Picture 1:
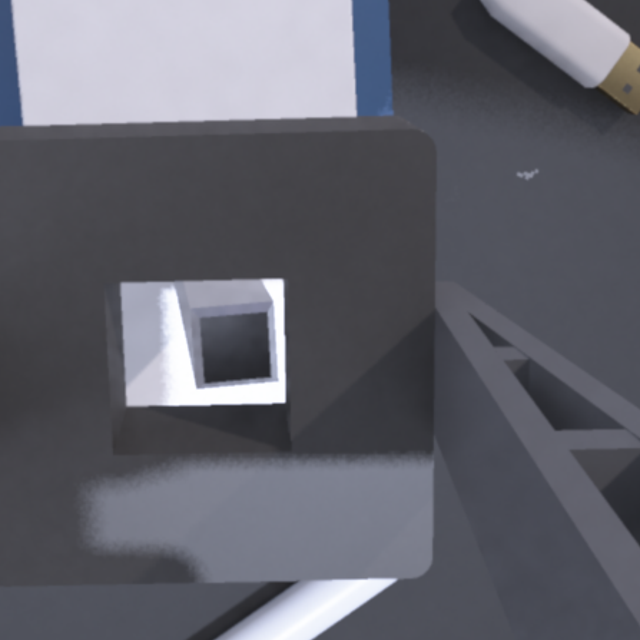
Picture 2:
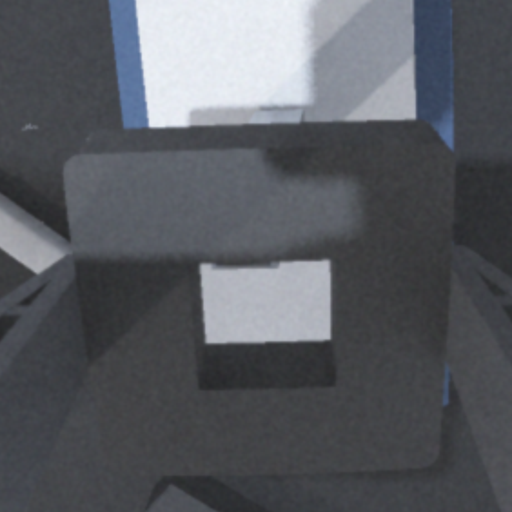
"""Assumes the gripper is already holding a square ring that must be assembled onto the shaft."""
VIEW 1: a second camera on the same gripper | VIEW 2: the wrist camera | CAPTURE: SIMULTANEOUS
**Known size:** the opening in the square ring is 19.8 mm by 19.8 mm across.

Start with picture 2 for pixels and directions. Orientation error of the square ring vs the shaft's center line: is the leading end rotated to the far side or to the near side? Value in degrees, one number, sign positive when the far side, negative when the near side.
4.1
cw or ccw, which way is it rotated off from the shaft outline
cw
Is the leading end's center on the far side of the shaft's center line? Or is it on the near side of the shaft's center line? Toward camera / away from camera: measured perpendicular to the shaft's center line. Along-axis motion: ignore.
Far side
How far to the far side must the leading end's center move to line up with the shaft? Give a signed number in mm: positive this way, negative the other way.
-3.0
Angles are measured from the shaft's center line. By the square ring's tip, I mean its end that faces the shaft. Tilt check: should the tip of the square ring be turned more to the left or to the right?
right
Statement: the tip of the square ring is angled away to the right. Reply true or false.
false
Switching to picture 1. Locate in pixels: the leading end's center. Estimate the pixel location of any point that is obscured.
[203, 328]
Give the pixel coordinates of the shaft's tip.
[235, 347]
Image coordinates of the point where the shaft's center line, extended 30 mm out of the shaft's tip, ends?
[267, 432]
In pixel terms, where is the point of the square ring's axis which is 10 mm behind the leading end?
[200, 355]
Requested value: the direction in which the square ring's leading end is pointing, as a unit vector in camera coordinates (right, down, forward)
[0.01, -0.19, 0.98]
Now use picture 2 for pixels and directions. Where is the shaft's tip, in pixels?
[241, 240]
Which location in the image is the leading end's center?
[265, 285]
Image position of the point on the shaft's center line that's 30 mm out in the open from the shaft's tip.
[205, 335]
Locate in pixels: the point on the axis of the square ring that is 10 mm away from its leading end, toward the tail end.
[265, 314]
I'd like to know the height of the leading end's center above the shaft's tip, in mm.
6.4 mm
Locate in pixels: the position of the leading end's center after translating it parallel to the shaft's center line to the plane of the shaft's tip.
[270, 267]
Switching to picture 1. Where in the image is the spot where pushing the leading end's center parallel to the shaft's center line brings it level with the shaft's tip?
[199, 315]
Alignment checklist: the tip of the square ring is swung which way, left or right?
right
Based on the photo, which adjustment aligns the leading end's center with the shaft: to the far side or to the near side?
Far side
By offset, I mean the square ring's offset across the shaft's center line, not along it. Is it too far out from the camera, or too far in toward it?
Too far in toward the camera, 5.8 mm.
